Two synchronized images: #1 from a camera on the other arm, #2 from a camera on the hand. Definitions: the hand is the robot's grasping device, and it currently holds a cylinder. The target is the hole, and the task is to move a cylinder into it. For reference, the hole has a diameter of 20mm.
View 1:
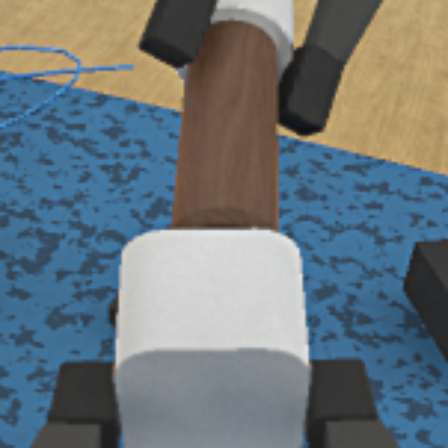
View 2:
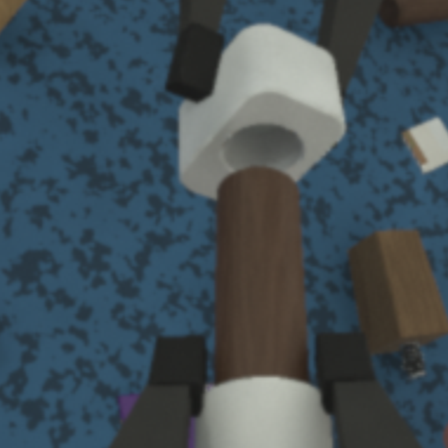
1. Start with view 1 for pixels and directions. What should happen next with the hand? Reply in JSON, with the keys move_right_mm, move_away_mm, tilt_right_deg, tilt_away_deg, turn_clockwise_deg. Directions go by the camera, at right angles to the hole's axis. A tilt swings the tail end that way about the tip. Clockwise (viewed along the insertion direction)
{"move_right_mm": -2.3, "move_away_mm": -0.3, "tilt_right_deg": -3, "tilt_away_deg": -1, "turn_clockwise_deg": 0}
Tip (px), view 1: (223, 253)
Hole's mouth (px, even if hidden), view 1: (211, 305)
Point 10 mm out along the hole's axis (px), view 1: (210, 261)
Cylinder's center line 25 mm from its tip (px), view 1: (227, 157)
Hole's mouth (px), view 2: (262, 152)
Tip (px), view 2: (257, 187)
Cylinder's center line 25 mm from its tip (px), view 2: (259, 273)
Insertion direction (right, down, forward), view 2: [-0.08, -0.81, 0.58]
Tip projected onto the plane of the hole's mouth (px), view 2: (254, 150)
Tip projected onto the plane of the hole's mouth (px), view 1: (224, 306)
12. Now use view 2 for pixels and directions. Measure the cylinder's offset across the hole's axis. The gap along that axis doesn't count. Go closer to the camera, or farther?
Farther.
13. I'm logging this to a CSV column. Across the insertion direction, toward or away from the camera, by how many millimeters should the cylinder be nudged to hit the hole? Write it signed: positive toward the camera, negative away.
-1.1
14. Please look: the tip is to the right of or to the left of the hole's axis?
Left
